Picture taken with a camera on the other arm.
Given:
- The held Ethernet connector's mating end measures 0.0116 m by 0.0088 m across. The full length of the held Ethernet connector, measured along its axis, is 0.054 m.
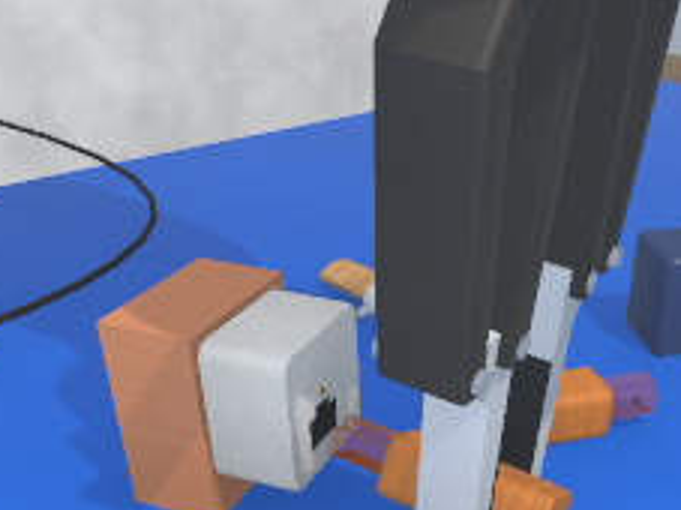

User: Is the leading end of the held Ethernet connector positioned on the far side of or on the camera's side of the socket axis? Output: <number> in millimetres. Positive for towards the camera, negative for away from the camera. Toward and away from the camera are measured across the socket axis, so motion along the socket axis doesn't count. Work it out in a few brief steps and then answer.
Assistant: Tip at [342, 437], socket at [323, 423]
Gap along the axis ≈ 3.5 mm
Pushed straight in, it lands at [329, 434]
Its miss has a component of 7.8 px away from the camera
Scale that way ≈ 1.79 px/mm
Offset = 7.8 / 1.79 = 4.4 mm
Final answer: -4.4
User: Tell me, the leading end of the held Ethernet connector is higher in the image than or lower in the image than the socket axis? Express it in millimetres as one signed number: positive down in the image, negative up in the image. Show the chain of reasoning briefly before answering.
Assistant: Tip at [342, 437], socket at [323, 423]
Gap along the axis ≈ 3.5 mm
Pushed straight in, it lands at [329, 434]
Its miss has a component of 9.4 px down in the image
Scale that way ≈ 4.31 px/mm
Offset = 9.4 / 4.31 = 2.2 mm
Final answer: 2.2
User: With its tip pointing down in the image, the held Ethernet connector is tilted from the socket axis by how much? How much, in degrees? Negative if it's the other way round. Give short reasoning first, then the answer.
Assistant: Tip at [342, 437]
30 mm back along its center line: [455, 484]
If it were straight, that would be at [463, 465]
The difference has a component of 20.7 px down in the image
At about 4.48 px/mm, that's 20.7 / 4.48 = 4.6 mm
Its tail end leans asin(4.6 / 30) = 9° that way, so its tip points up in the image
Final answer: -9
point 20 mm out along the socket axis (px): [404, 441]
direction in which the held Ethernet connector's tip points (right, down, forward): [-0.88, -0.35, 0.33]
